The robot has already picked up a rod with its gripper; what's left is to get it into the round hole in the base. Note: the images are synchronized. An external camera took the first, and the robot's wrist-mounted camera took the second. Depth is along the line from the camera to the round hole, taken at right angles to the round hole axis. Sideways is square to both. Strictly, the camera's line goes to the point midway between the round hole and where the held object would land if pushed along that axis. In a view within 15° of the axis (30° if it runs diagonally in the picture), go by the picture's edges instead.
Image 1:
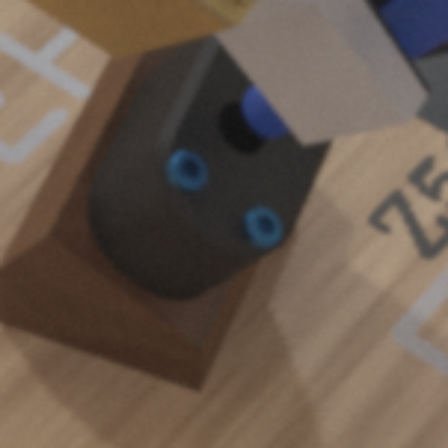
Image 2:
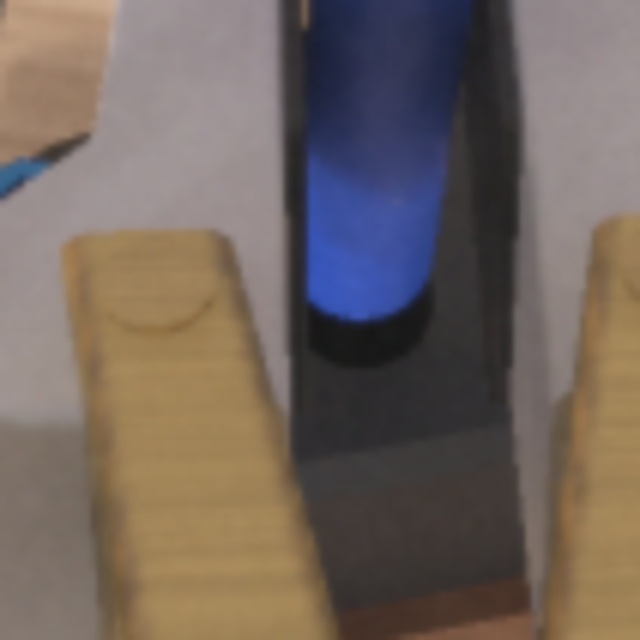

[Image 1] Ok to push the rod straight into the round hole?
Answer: No. Tilt the rod's rear end 2 degrees toward the top of the picture and 2 degrees to the far side, pivoting on its leading end. Then push it straight in.
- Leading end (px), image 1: (267, 111)
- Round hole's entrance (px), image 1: (242, 128)
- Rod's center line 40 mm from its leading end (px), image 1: (437, 9)
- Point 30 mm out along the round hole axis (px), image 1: (363, 44)
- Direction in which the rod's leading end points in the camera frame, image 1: [-0.42, 0.38, 0.82]
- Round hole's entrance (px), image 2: (361, 298)
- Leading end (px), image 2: (360, 250)
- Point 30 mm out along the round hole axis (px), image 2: (362, 47)
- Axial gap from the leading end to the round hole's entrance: 6 mm
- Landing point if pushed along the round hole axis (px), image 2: (359, 297)
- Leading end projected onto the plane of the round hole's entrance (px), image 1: (243, 128)

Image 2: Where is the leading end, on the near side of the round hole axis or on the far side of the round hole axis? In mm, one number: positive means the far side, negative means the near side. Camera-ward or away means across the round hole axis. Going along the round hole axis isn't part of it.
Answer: 0
